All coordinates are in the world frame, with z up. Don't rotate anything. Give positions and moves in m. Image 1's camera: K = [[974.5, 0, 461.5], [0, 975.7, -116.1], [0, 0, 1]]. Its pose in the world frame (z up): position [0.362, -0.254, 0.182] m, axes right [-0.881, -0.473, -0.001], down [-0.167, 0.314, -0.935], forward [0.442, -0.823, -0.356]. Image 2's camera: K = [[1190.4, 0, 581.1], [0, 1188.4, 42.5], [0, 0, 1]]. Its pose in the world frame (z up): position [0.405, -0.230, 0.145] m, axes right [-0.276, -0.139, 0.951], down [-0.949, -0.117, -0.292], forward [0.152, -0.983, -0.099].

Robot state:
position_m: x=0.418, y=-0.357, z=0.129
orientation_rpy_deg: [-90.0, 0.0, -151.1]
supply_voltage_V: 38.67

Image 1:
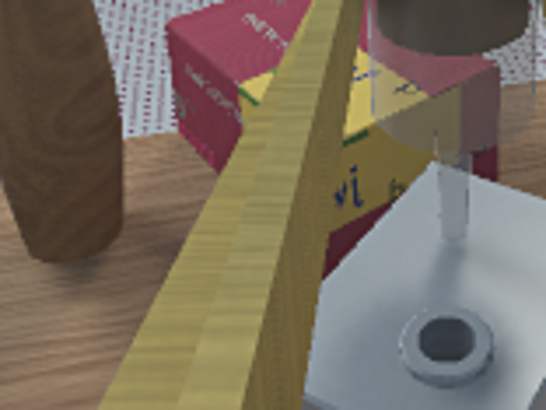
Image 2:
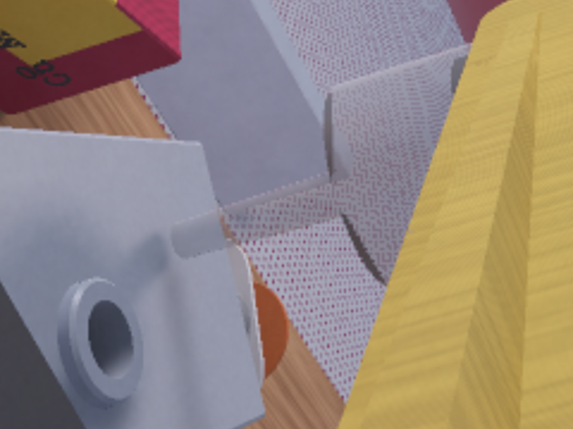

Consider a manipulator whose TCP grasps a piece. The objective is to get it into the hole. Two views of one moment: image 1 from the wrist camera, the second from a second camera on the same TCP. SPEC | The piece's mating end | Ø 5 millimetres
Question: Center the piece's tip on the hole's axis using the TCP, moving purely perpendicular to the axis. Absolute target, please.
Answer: x=0.410, y=-0.340, z=0.129
